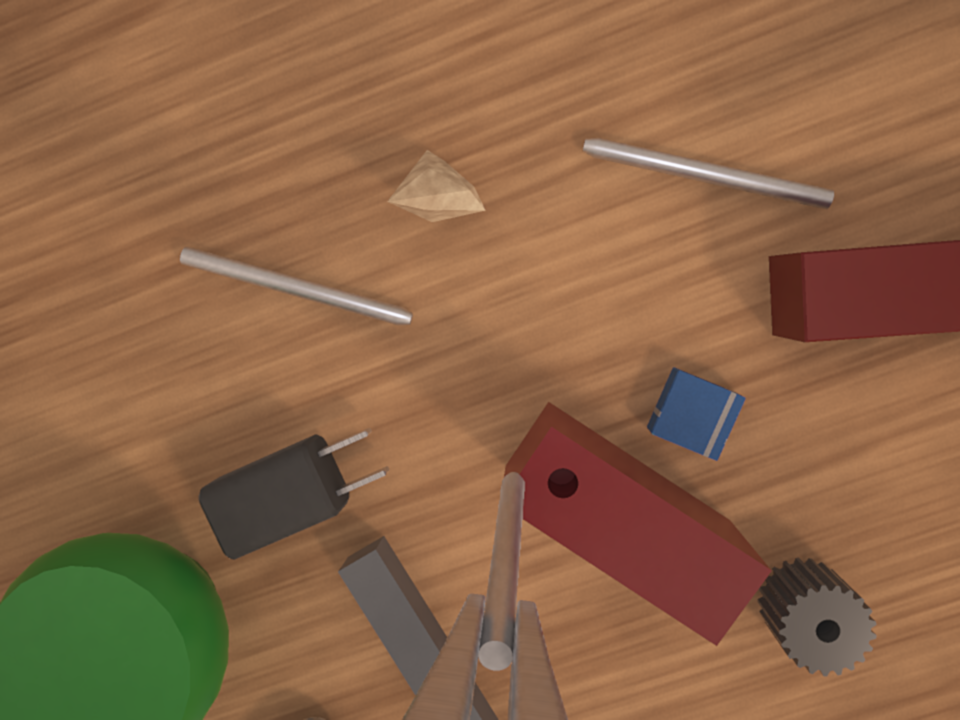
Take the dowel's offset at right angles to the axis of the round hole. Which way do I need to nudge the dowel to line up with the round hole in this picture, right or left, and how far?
Right, 12 mm

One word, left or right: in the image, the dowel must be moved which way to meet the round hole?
right

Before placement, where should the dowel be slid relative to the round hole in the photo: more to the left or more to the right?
It should be slid more to the right.

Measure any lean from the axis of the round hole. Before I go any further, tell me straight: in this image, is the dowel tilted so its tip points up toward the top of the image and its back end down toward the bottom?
Yes

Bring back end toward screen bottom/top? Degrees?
Toward screen top, 10°

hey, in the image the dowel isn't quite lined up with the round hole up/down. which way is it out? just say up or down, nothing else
up

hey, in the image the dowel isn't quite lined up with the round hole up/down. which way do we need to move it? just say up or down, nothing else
down
